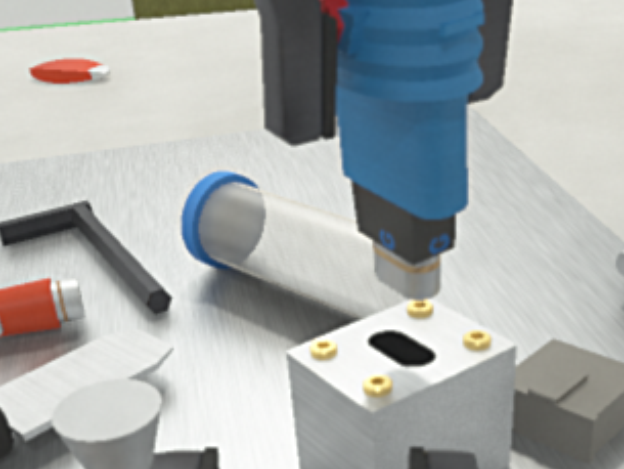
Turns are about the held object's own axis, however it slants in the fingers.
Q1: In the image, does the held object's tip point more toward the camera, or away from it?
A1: Away

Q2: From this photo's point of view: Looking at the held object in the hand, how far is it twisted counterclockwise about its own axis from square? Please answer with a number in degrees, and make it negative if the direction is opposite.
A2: 0
